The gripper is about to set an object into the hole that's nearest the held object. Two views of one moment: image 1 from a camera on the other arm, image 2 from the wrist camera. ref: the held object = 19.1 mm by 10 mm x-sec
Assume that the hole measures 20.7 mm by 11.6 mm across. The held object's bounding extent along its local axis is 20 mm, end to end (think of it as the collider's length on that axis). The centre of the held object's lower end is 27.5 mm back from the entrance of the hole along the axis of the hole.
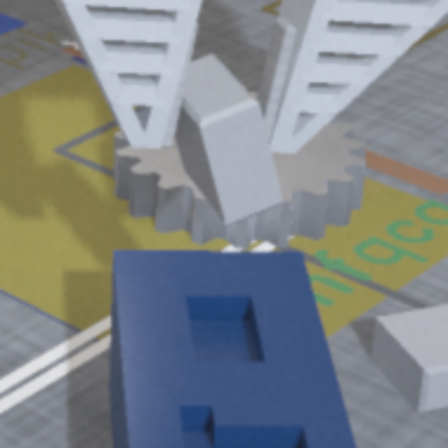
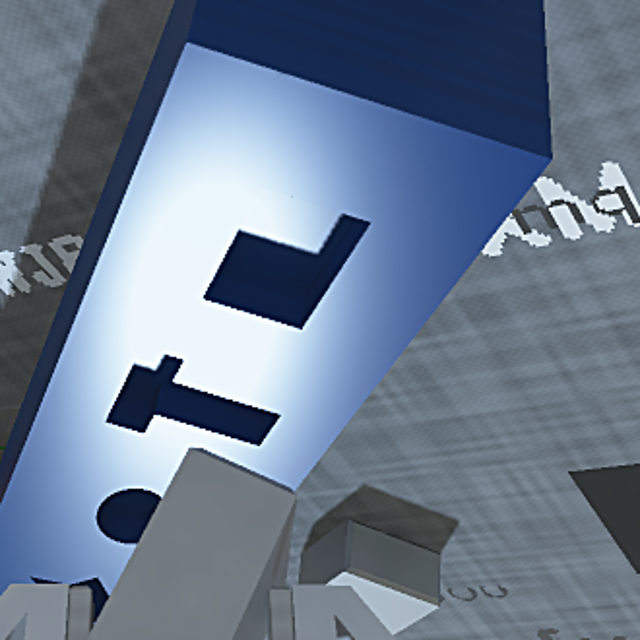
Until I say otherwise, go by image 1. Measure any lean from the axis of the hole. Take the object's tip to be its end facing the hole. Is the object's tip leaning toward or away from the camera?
It's leaning away from the camera.
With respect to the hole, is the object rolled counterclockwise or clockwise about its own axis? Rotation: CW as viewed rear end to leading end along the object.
Counterclockwise
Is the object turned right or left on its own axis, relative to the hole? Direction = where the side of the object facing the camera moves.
Right
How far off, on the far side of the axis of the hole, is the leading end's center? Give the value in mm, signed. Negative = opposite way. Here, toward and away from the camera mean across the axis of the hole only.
-1.5
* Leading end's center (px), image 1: (233, 190)
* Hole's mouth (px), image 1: (224, 327)
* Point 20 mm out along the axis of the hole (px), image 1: (230, 225)
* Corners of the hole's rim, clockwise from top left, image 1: (185, 295), (251, 295), (265, 361), (195, 361)
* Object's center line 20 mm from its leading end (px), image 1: (206, 87)
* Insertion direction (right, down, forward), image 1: [0.00, 0.90, 0.44]
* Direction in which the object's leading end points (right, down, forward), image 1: [0.27, 0.82, 0.50]
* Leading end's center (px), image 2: (242, 515)
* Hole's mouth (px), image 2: (282, 262)
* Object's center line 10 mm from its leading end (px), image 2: (194, 615)
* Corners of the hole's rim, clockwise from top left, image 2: (260, 187), (371, 222), (301, 329), (201, 298)
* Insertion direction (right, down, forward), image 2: [0.18, -0.69, 0.71]
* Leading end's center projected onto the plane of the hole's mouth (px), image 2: (276, 270)
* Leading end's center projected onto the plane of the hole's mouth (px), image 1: (224, 332)
